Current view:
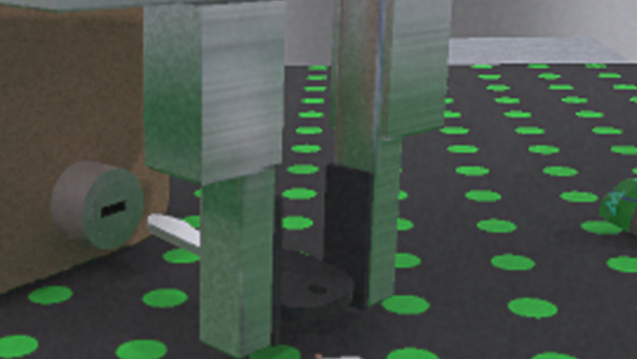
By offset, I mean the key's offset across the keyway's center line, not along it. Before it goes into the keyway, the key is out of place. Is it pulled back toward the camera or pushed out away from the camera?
Pushed out
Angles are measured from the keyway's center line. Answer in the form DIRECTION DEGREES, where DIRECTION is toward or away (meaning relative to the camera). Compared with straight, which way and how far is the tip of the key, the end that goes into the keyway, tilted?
toward 4
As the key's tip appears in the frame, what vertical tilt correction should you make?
Tip tilted down
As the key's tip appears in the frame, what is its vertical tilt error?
Tip tilted up
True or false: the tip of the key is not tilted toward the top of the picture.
False
